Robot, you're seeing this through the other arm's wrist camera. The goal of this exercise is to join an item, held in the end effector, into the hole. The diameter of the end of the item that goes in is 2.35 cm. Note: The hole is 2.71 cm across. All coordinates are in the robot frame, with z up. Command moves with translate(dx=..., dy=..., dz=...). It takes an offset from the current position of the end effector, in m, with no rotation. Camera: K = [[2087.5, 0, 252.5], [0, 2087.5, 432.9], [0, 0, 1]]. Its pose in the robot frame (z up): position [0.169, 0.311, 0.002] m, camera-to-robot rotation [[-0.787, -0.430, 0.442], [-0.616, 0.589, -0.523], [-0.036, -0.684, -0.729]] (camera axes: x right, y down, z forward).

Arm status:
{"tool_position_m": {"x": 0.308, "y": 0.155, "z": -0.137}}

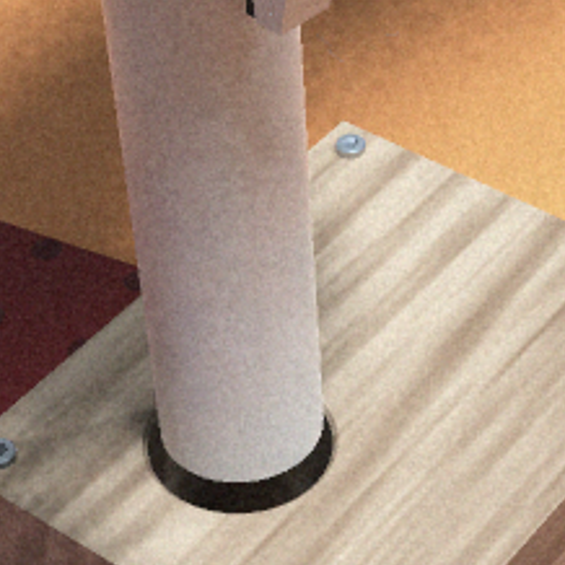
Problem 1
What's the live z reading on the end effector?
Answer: -0.137 m
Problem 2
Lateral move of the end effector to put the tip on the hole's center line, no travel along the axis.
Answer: translate(dx=0.001, dy=0.000, dz=0.000)
